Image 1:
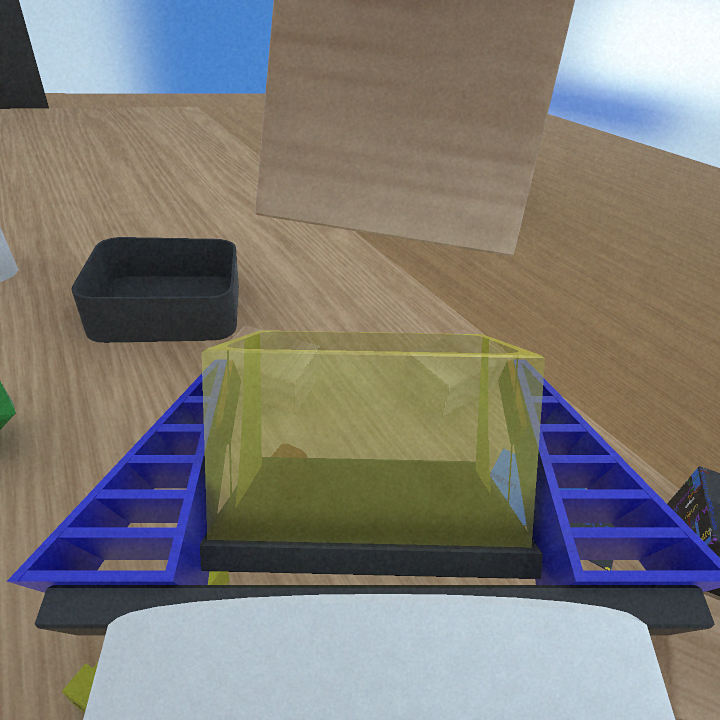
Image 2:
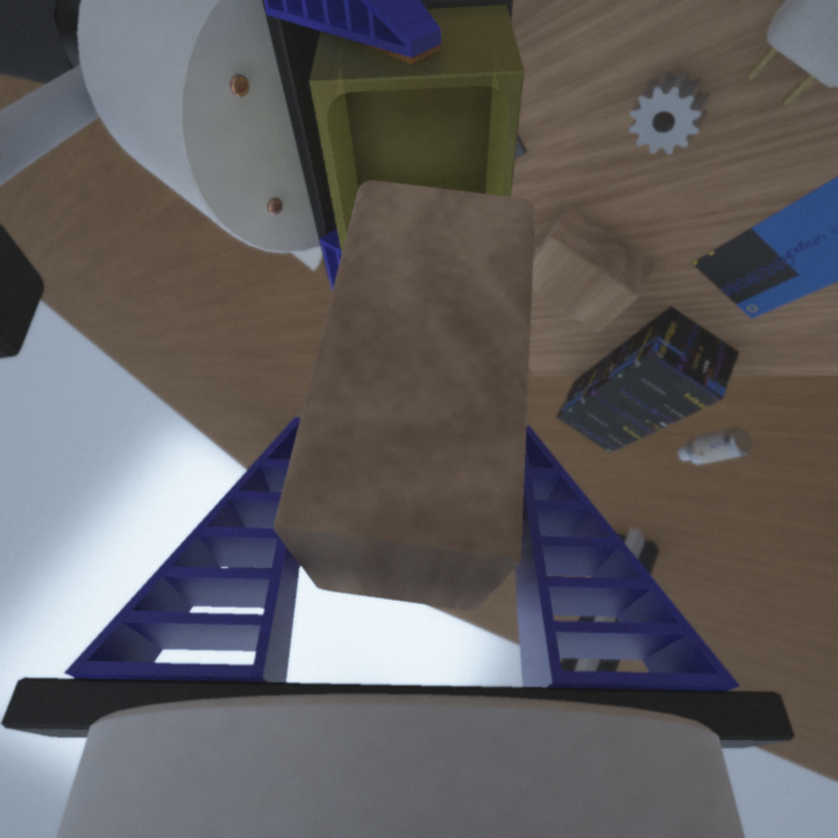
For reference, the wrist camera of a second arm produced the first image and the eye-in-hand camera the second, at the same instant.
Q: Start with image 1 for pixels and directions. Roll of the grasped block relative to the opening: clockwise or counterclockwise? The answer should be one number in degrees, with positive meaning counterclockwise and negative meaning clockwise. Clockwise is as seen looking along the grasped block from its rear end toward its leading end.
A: -5

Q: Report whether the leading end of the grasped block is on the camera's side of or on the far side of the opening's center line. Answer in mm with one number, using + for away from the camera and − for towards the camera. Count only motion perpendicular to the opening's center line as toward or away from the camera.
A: 3.5

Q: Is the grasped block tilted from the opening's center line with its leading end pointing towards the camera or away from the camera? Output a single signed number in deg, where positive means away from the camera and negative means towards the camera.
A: 8

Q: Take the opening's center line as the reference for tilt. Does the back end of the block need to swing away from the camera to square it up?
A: Yes

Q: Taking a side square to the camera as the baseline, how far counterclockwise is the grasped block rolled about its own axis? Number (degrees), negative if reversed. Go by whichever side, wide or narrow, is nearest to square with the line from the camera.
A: -3

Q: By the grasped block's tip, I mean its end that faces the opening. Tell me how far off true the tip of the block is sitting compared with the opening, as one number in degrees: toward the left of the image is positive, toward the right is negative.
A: 8°

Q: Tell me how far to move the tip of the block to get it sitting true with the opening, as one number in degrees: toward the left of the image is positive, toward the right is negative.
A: -8°

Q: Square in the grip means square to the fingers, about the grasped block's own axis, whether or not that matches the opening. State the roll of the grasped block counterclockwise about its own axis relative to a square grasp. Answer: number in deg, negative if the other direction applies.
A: 0

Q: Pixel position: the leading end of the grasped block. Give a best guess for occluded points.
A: (386, 234)

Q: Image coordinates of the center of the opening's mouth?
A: (371, 340)

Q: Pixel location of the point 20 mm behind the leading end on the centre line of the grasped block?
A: (402, 134)

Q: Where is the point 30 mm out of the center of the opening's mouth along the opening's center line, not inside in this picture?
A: (374, 196)

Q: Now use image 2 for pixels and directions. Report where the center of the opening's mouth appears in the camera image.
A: (421, 208)

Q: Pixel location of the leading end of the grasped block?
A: (438, 279)

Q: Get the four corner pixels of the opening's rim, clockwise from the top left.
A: (322, 93), (512, 84), (493, 291), (357, 296)

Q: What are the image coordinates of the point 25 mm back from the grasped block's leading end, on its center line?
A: (425, 374)

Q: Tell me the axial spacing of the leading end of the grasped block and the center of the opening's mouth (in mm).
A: 22.7

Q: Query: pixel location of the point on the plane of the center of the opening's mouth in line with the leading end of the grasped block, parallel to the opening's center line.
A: (435, 217)

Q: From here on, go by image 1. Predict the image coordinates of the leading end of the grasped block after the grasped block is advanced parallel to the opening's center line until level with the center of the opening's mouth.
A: (383, 339)

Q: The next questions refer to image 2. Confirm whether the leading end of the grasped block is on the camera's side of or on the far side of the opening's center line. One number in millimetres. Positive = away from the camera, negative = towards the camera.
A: 2.8

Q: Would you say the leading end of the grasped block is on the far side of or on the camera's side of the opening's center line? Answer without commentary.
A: far side
